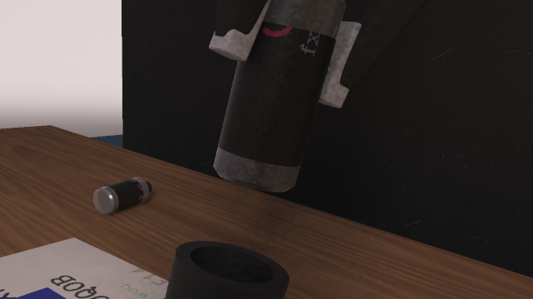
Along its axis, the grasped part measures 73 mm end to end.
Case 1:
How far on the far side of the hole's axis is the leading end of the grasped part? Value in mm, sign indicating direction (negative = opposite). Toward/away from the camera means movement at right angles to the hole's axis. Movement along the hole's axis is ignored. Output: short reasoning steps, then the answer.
Leading end at [252, 180], hole at [232, 263]
Gap along the axis ≈ 31.1 mm
Pushed straight in, it lands at [230, 264]
Its miss has a component of 1.2 px nearer to the camera
Scale that way ≈ 1.0 px/mm
Offset = 1.2 / 1.0 = 1.2 mm
=> -1.2
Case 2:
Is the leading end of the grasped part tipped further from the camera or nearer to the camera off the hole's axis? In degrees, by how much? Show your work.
If it were straight, the grasped part would be seen about 79° from end-on
It's seen about 78° from end-on
Its tail end leans 79 - 78 = 1° nearer to the camera, so its leading end points further from the camera
=> further, 1°
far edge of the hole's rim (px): [235, 250]
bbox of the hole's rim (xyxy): [190, 246, 273, 283]
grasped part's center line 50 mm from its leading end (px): [292, 26]
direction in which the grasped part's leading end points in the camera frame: [-0.21, 0.93, 0.30]
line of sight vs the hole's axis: 69°
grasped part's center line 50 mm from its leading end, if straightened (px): [292, 26]
